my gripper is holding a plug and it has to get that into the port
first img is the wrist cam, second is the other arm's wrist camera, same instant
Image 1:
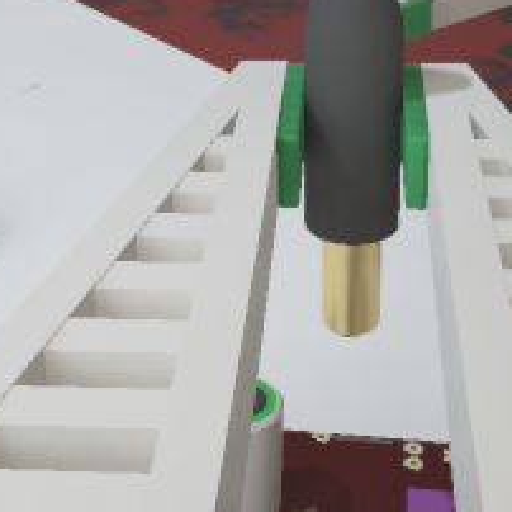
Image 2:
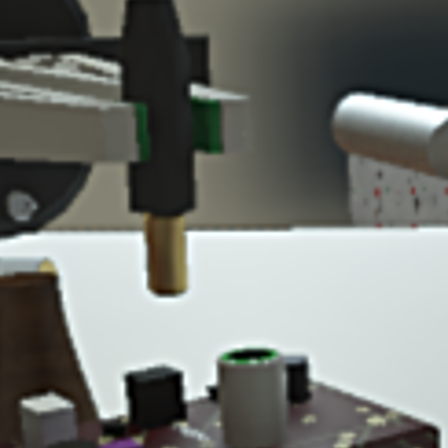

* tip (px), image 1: (350, 326)
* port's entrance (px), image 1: (236, 400)
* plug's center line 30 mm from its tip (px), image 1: (354, 25)
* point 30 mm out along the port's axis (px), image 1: (241, 120)
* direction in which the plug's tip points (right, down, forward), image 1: [0.01, 0.94, 0.35]
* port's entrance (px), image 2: (249, 355)
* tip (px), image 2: (168, 294)
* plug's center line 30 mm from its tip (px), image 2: (153, 54)
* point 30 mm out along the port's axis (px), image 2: (232, 130)
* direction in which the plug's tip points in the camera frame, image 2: [0.01, 0.94, 0.34]
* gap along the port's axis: 10.0 mm
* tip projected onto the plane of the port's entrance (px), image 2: (176, 368)
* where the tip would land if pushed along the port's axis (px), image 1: (345, 414)
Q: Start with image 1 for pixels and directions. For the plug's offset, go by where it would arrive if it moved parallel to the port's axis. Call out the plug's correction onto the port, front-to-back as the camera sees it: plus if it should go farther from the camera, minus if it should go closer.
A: +1.7 mm
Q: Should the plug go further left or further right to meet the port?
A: left
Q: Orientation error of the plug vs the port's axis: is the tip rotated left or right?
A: right
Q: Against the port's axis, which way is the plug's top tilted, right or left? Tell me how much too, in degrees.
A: left, 2.0°
